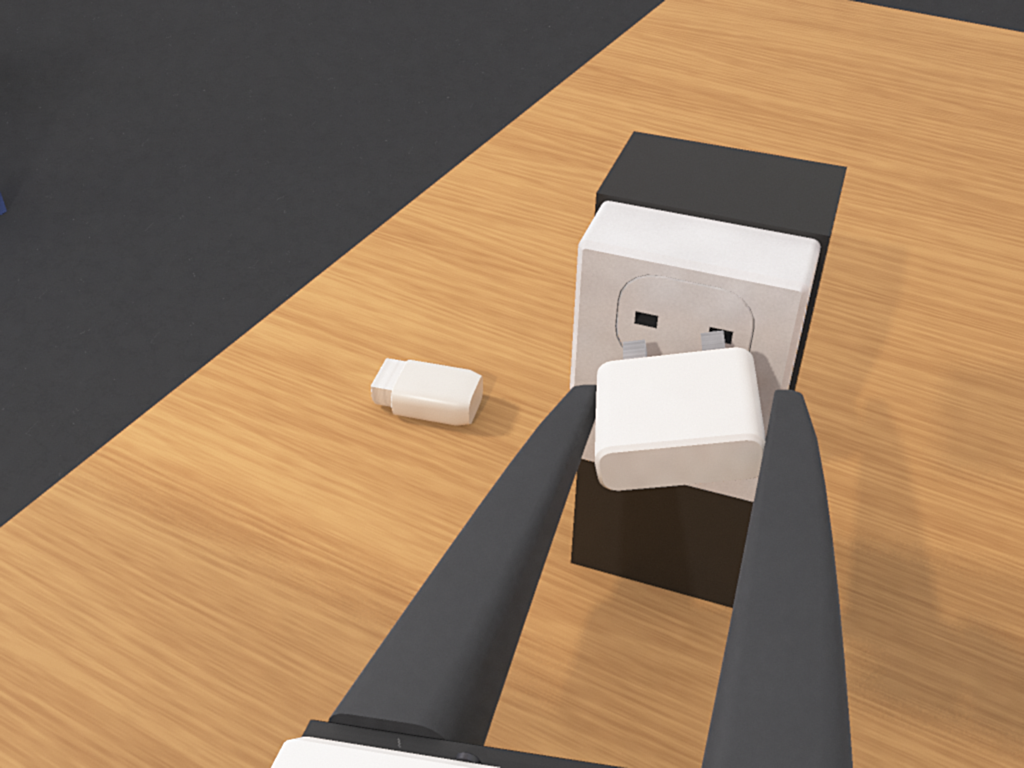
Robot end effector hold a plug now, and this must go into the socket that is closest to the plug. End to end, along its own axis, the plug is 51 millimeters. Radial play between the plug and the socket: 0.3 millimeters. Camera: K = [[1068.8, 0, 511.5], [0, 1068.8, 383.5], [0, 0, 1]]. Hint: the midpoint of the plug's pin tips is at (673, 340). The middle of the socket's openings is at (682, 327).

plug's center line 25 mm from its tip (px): (676, 397)
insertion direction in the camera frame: [0.34, -0.59, 0.73]
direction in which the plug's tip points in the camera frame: [0.08, -0.63, 0.77]
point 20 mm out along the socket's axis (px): (666, 367)
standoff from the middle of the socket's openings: 8.4 mm
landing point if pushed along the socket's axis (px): (679, 324)

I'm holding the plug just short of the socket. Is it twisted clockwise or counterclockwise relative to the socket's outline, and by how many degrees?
Counterclockwise, 12.2 degrees.

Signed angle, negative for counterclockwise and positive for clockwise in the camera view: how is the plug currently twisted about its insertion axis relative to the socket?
-12.2°

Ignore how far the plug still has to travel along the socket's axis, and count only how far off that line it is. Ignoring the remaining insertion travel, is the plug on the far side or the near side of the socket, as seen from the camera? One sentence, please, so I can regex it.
It is on the near side.

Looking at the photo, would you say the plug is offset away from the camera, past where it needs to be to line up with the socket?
No

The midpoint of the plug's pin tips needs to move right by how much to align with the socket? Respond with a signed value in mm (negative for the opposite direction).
1.1

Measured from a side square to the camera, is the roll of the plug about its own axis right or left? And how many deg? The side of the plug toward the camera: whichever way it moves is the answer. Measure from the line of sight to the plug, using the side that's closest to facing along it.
left, 3.5°

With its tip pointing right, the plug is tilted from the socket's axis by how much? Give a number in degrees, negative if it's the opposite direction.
-15.0

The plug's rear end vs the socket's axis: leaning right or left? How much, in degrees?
right, 15.0°
